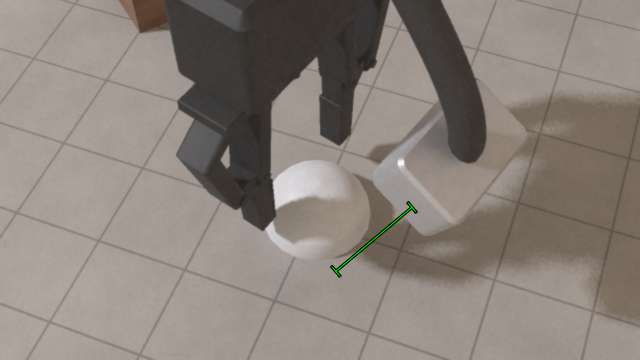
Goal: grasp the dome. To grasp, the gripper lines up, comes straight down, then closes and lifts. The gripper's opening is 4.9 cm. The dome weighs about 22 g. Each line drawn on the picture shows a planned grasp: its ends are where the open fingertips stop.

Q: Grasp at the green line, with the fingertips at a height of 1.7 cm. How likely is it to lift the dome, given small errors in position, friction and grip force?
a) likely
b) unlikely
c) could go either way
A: b

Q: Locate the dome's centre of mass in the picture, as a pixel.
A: (316, 202)
